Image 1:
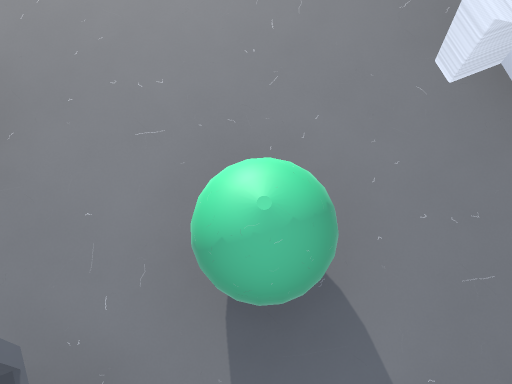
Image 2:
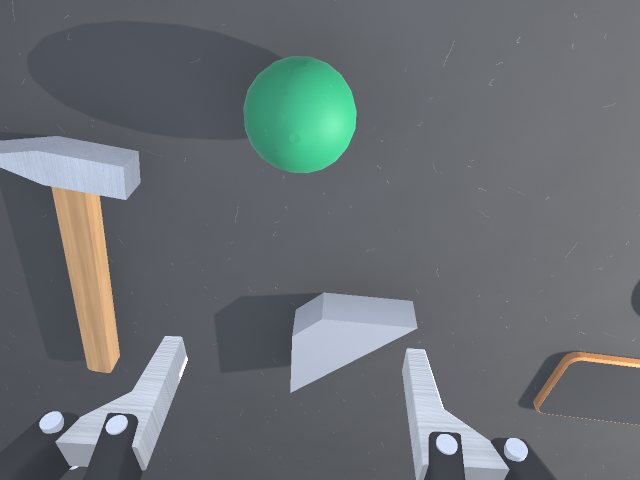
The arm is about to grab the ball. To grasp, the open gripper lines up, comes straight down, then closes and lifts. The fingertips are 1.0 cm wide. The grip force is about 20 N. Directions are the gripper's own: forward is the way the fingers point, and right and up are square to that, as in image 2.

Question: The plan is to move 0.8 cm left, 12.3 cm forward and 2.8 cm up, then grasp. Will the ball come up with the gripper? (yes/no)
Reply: yes

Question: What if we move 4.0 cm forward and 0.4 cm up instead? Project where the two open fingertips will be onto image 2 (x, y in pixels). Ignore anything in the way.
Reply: (217, 254) and (393, 262)

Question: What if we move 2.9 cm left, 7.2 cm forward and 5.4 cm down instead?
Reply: (189, 305) and (315, 311)
